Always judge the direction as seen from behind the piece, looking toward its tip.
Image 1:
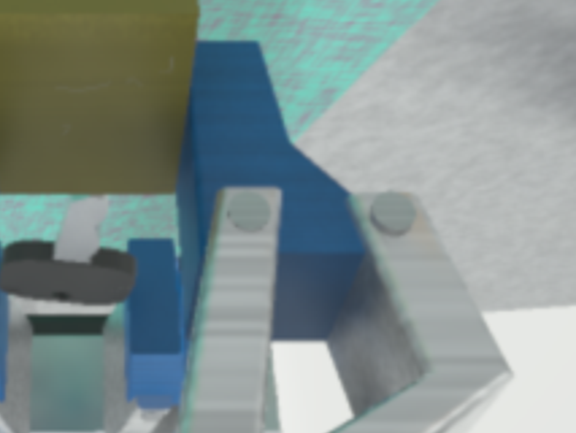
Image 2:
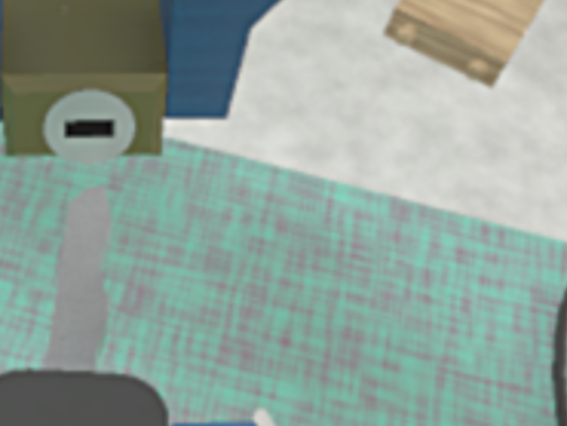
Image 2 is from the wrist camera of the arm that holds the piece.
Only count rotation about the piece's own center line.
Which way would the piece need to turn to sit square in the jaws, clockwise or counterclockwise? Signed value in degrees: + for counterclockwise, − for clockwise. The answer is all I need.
-4
